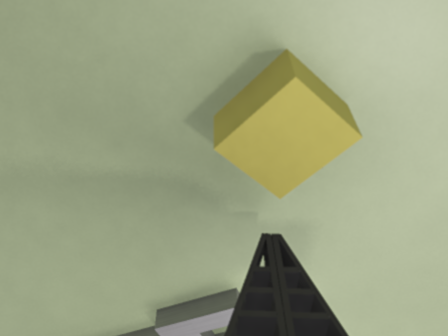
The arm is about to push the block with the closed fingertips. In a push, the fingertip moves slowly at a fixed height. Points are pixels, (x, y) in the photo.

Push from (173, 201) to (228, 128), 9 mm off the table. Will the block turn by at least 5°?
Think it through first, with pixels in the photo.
In the photo, it goes mostly up.
The center of mass is at (283, 125).
The push's line passes left of the center of mass.
Pushing up, left of the center of mass, turns it clockwise.
Answer: Yes
